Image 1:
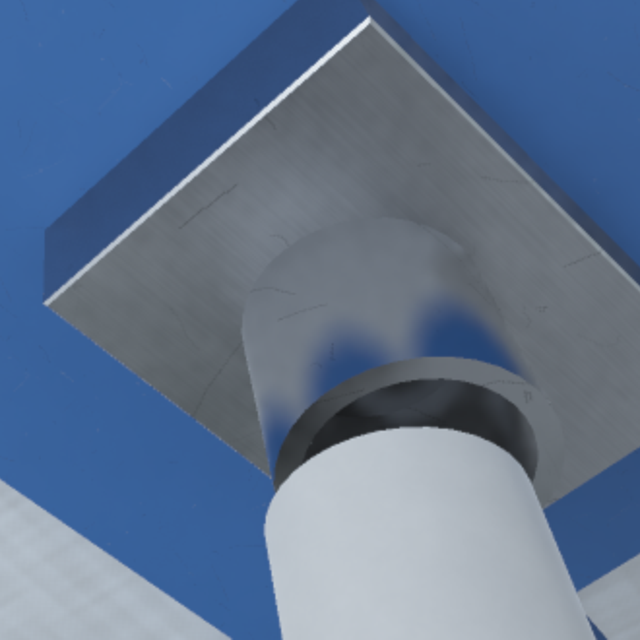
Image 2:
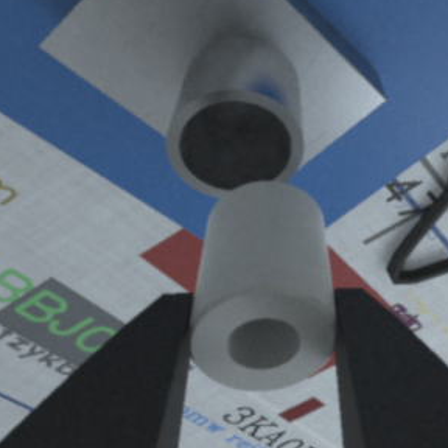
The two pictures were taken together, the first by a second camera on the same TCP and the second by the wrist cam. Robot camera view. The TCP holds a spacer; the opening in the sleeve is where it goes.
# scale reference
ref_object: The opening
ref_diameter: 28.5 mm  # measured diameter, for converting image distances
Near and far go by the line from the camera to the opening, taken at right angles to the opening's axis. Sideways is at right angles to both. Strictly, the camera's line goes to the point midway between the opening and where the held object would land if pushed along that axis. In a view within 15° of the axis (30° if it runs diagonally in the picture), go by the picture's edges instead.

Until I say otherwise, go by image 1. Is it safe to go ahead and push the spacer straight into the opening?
No. Swing the spacer's tail end 5° towards the camera, pivoting on its leading end. Shift the spacer 3.9 mm right and 12.4 mm away from the camera. Then slide it straight in.
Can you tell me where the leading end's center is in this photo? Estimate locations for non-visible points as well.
(398, 521)
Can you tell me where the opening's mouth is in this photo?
(418, 471)
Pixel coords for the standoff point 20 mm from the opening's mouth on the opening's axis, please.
(466, 603)
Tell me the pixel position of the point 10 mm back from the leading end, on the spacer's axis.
(421, 604)
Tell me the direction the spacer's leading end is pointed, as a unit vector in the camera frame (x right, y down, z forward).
[0.00, -0.56, 0.83]
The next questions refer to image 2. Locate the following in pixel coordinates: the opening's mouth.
(236, 148)
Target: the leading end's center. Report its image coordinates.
(266, 229)
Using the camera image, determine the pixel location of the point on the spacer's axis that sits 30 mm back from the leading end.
(264, 336)
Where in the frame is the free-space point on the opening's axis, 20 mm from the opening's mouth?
(230, 202)
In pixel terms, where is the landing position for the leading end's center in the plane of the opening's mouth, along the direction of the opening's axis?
(267, 179)
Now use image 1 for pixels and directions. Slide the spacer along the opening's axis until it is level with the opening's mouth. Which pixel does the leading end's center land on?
(360, 406)
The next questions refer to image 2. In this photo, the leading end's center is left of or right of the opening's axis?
right
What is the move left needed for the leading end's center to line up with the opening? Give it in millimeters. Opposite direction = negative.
+8.6
